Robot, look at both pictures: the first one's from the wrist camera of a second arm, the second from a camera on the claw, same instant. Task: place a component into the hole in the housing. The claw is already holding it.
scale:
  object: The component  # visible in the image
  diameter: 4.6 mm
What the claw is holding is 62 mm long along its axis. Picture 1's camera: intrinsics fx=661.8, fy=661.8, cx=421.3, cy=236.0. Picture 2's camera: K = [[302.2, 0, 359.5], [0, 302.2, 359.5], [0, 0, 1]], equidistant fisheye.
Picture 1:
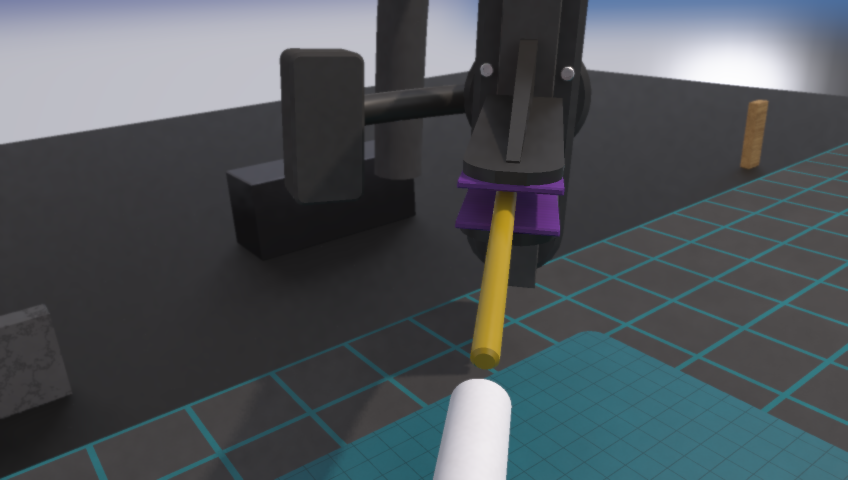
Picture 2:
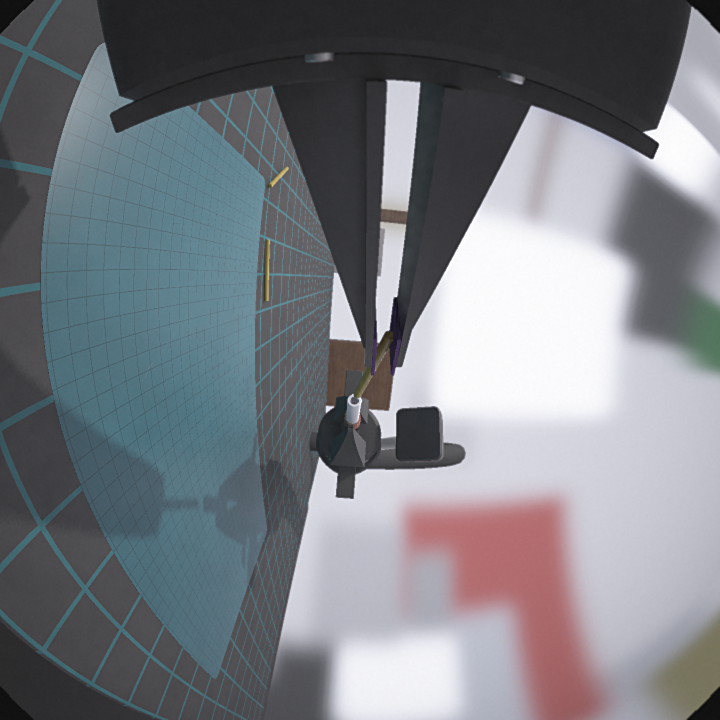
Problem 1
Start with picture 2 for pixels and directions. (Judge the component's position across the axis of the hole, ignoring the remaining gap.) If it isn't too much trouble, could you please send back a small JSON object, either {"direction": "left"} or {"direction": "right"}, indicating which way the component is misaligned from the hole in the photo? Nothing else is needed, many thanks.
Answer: {"direction": "right"}

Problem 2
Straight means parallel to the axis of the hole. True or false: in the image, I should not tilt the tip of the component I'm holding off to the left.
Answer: True

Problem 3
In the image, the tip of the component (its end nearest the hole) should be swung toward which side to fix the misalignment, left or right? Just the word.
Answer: right

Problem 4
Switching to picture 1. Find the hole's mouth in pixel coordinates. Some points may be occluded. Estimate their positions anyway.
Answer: (480, 402)

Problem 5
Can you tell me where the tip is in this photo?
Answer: (484, 361)

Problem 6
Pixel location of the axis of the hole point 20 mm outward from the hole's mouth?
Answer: (491, 331)

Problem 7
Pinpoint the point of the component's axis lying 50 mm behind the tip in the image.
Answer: (505, 203)

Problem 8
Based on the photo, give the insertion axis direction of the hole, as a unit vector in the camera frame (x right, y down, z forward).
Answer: [-0.17, 0.38, -0.91]

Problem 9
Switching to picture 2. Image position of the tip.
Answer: (356, 395)

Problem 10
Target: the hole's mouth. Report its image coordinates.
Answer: (354, 400)

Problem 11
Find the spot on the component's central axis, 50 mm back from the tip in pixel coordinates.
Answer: (381, 349)

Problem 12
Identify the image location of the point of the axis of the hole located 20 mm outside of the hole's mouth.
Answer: (355, 386)

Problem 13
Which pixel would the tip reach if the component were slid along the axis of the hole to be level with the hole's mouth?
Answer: (356, 401)

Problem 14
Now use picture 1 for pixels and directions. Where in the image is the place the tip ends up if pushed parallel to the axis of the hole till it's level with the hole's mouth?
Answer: (479, 395)

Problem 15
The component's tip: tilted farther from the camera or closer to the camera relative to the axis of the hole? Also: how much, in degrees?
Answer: Farther, 10 degrees

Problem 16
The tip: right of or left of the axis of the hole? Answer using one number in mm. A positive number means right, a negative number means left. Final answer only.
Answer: -0.3

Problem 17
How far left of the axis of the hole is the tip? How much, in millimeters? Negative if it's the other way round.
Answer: 0.3
